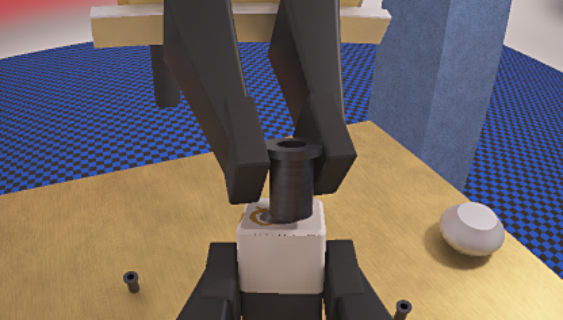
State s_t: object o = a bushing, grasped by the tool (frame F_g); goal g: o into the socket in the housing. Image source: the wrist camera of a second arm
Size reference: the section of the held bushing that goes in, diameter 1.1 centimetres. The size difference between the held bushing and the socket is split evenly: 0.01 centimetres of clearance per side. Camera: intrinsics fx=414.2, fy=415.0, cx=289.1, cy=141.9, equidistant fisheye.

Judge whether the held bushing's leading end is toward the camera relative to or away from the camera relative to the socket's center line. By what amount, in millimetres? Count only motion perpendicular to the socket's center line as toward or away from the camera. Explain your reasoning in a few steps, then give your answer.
Tip at [291, 212], socket at [280, 214]
Gap along the axis ≈ 3.0 mm
Pushed straight in, it lands at [291, 223]
Its miss has a component of 8.6 px toward the camera
Scale that way ≈ 1.54 px/mm
Offset = 8.6 / 1.54 = 5.6 mm
Answer: toward, 5.6 mm
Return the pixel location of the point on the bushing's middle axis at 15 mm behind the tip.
[291, 155]
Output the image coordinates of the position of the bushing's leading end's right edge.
[312, 212]
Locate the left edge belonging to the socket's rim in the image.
[259, 214]
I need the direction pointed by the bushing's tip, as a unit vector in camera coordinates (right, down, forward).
[0.00, 0.97, 0.23]
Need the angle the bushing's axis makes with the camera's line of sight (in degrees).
67 degrees
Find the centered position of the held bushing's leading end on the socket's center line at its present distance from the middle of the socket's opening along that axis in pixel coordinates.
[280, 204]
